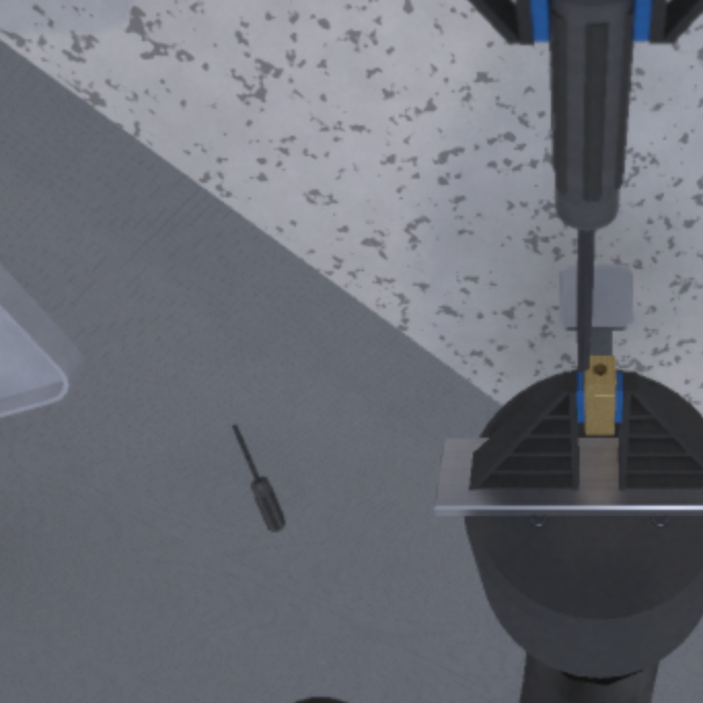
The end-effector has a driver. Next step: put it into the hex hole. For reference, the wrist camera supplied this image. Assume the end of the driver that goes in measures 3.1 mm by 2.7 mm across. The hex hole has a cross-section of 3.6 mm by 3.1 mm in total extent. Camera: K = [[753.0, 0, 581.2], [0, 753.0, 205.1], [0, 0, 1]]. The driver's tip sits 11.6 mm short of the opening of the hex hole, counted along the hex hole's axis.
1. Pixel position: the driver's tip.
[583, 366]
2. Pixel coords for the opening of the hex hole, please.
[600, 369]
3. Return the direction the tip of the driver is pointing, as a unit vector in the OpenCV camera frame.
[-0.01, 0.67, 0.74]
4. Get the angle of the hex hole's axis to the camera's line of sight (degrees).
32°
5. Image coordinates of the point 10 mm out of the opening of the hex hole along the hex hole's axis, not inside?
[600, 344]
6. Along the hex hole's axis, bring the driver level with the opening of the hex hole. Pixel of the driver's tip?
[583, 394]
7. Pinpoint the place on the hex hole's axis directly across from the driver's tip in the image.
[600, 340]
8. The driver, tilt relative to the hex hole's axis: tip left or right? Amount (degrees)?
left, 1°
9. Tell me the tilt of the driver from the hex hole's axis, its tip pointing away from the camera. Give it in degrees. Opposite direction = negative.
2
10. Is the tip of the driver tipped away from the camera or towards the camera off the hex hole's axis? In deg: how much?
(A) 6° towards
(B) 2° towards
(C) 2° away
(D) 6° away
C
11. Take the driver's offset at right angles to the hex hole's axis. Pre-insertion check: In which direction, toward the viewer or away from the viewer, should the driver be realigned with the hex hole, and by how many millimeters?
Away from the viewer, 6.5 mm
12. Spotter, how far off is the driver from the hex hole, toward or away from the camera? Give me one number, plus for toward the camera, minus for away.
+6.5 mm
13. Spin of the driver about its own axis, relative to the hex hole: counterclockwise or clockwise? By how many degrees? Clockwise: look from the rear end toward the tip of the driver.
Hard to tell from this view: somewhere between 30° clockwise and 11° counterclockwise. I'd look again from closer, or from another side.
